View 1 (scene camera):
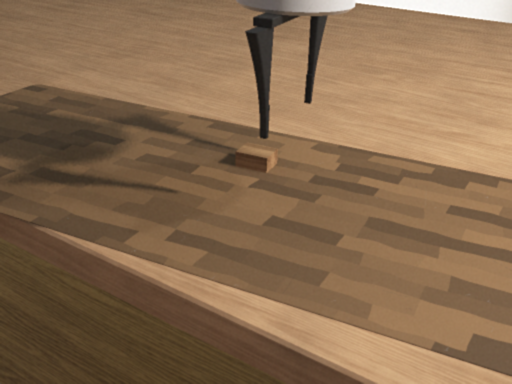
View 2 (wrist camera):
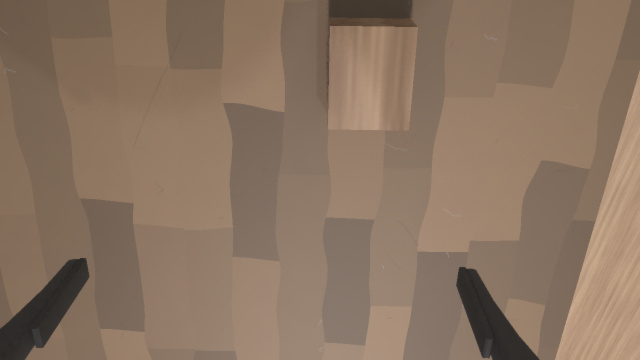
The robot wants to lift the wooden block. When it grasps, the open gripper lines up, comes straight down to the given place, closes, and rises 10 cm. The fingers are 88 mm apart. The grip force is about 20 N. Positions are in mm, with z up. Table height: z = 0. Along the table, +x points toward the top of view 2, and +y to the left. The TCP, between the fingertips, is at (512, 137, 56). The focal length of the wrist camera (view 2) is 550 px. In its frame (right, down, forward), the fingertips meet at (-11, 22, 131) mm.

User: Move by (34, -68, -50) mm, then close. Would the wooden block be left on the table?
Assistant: Yes
